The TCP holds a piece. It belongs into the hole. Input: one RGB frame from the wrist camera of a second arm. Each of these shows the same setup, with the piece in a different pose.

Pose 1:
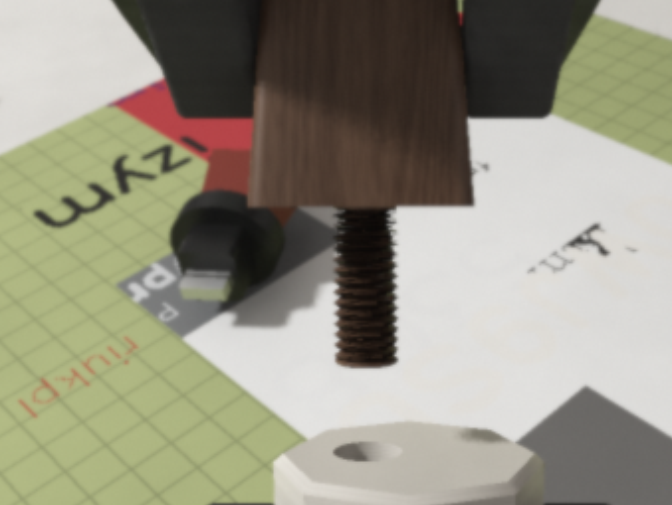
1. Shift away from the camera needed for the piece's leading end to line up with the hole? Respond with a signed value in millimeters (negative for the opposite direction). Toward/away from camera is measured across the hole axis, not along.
0.0
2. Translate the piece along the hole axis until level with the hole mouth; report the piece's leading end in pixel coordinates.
(367, 451)

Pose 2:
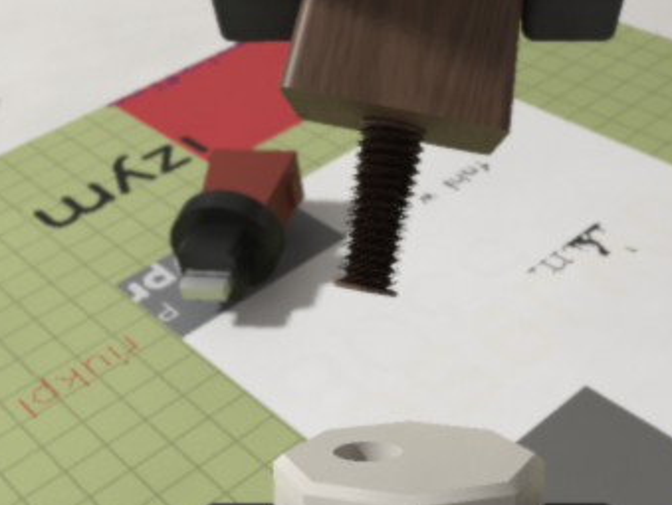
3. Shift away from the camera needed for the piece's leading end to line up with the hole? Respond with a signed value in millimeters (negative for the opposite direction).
3.2
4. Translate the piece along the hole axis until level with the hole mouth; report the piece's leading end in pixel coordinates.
(366, 458)

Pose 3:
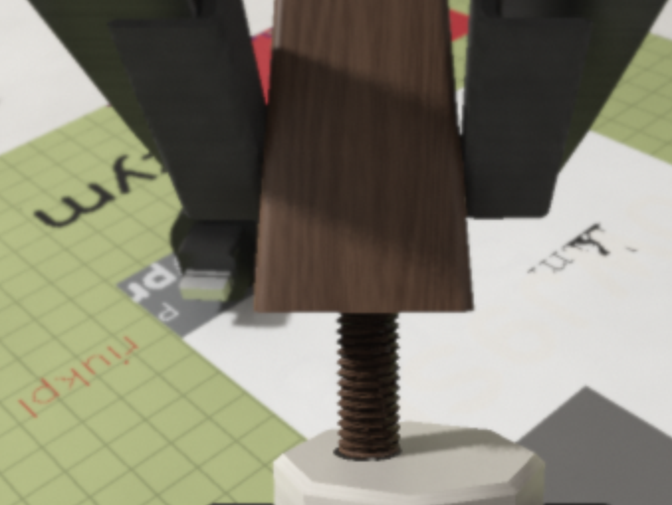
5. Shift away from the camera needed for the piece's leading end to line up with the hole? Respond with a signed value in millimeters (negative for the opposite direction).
-0.1
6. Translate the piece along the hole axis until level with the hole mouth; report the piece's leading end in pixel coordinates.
(369, 451)

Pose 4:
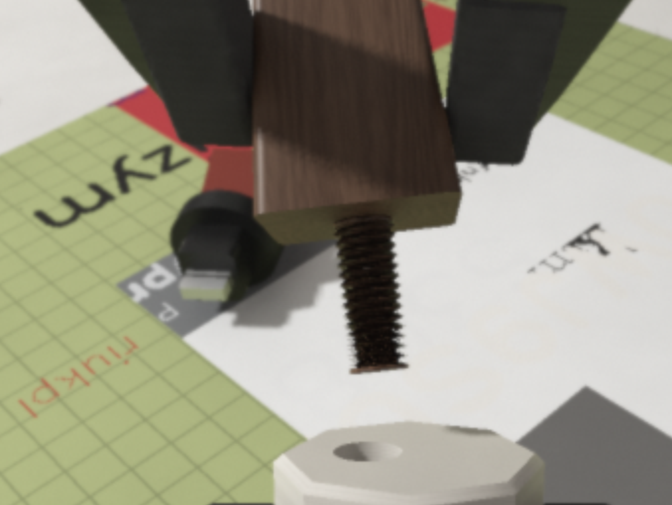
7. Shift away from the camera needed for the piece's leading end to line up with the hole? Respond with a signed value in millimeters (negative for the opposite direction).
-3.9
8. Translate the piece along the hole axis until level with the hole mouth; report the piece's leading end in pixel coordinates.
(380, 442)

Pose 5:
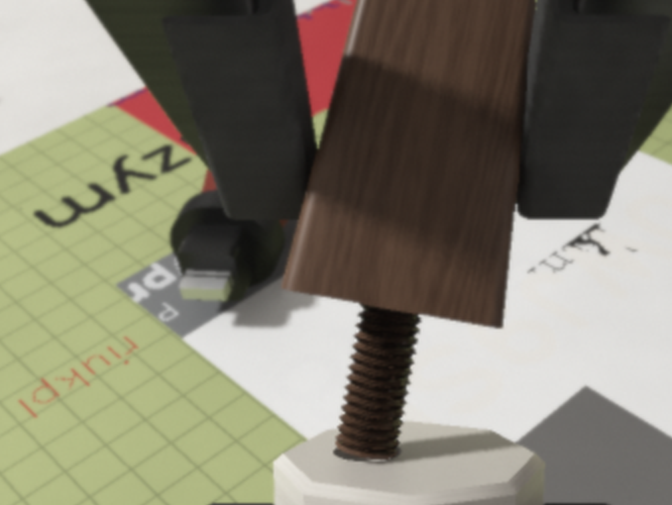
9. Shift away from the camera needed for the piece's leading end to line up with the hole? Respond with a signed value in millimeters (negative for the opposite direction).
2.2
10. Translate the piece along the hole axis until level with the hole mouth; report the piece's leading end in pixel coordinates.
(365, 456)

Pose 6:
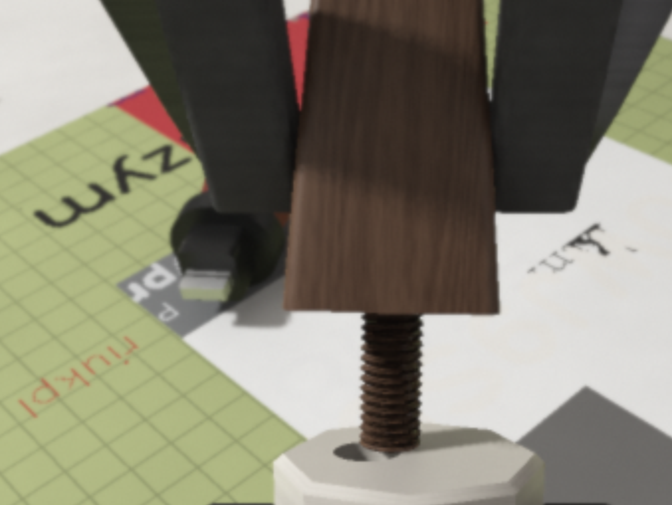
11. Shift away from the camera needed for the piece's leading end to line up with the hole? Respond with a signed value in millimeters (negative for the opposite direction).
-2.2
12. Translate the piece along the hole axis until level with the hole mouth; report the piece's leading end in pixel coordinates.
(390, 446)

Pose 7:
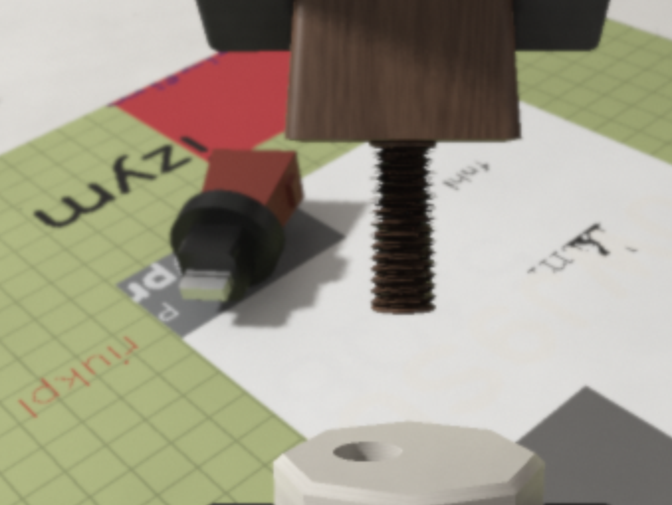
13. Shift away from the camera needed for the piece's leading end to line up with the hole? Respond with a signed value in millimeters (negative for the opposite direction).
2.9
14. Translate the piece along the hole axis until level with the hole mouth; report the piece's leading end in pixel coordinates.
(403, 457)

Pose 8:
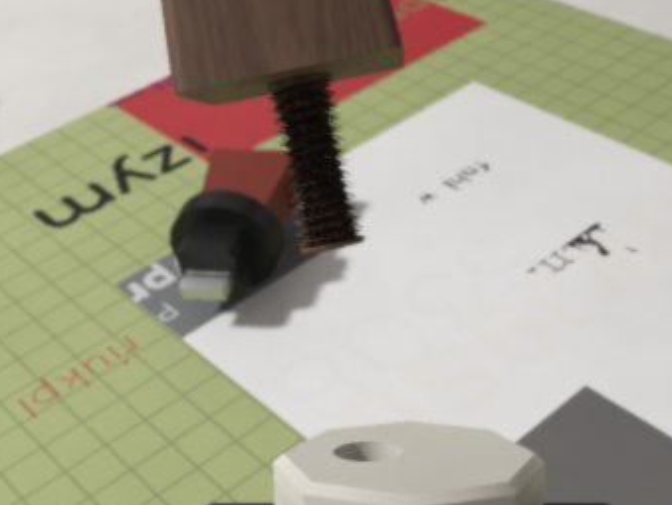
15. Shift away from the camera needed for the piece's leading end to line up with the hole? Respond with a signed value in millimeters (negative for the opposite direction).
0.1
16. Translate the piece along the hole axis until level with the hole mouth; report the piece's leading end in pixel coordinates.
(337, 452)
